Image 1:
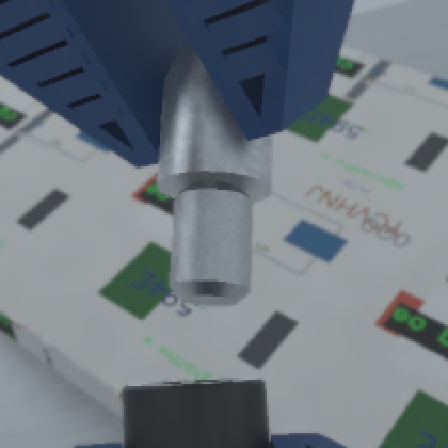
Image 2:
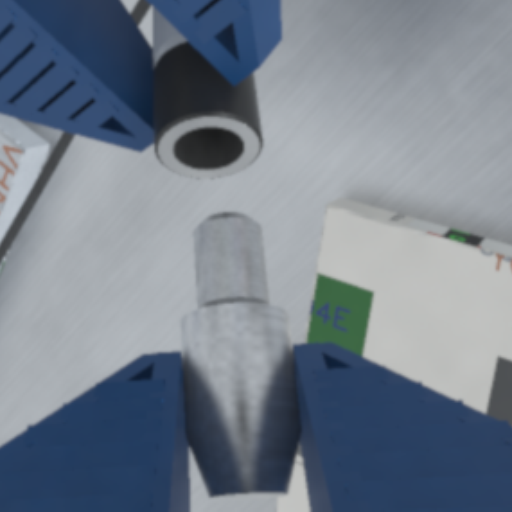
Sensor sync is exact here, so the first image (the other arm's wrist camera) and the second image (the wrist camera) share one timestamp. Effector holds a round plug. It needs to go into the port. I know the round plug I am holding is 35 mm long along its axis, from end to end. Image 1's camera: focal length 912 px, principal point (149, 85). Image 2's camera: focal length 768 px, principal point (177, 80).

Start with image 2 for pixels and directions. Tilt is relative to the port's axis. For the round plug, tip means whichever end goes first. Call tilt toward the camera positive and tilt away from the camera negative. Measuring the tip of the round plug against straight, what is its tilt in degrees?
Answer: +10°

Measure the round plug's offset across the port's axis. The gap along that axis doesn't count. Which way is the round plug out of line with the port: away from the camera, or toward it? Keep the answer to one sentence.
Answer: It is out of line away from the camera.

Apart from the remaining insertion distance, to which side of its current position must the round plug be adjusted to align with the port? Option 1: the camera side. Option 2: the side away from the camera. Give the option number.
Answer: 1

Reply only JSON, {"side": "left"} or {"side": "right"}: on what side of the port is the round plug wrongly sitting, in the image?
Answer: {"side": "right"}
